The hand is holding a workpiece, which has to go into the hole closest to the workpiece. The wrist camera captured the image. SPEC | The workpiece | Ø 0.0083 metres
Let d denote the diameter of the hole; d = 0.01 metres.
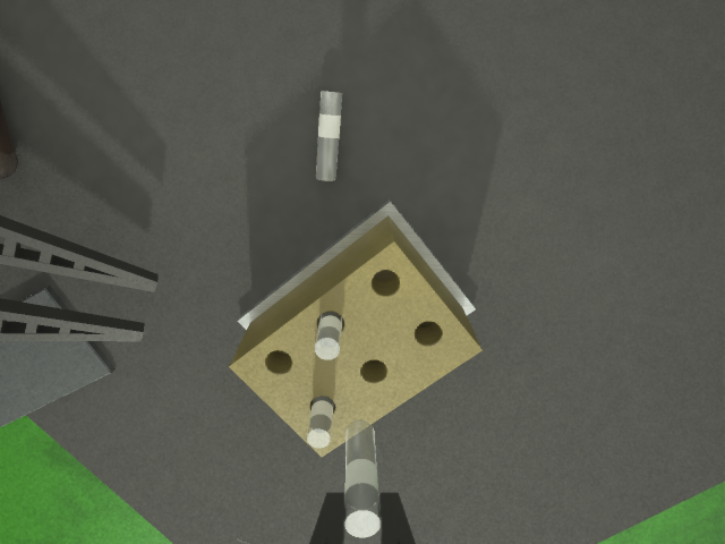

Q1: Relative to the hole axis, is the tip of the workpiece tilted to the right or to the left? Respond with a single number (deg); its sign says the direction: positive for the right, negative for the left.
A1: -1
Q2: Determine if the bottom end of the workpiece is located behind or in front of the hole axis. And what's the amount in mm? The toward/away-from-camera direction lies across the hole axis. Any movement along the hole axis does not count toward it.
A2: in front, 5.5 mm
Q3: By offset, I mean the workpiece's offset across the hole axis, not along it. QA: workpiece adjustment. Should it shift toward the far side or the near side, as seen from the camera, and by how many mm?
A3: Far side, 5.5 mm
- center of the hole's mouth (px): [373, 371]
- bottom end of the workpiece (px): [360, 430]
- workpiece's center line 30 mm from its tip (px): [362, 511]
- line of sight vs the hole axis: 31°
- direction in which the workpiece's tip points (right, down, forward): [-0.02, -0.34, 0.94]
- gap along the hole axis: 41.7 mm
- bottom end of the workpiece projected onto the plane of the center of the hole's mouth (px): [360, 359]
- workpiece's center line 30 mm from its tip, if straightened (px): [359, 511]
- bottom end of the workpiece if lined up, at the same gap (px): [377, 445]
